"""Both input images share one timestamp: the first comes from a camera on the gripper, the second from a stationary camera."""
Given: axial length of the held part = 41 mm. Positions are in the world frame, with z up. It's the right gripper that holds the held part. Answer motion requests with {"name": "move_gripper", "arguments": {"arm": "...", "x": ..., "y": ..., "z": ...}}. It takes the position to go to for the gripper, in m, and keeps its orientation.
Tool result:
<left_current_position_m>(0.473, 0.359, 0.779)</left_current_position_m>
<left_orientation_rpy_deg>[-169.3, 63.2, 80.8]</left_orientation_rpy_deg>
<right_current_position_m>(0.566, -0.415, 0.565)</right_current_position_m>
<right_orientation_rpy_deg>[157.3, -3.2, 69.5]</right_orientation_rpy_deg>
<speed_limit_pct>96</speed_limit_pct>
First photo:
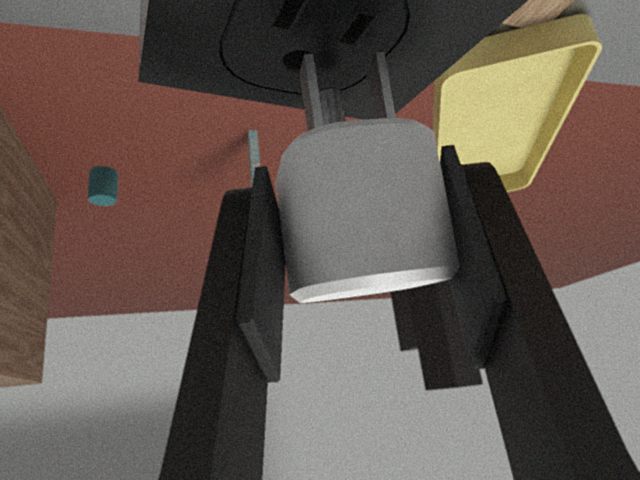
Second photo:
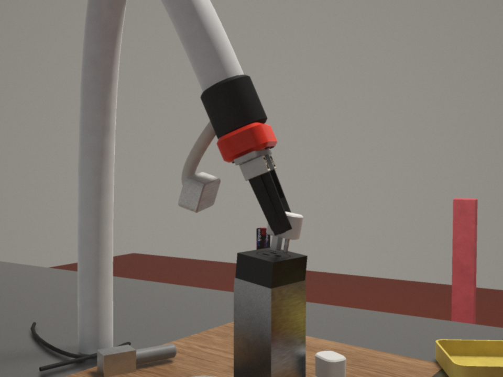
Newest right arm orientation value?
[157.3, -3.2, 69.5]

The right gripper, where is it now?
(0.566, -0.415, 0.565)
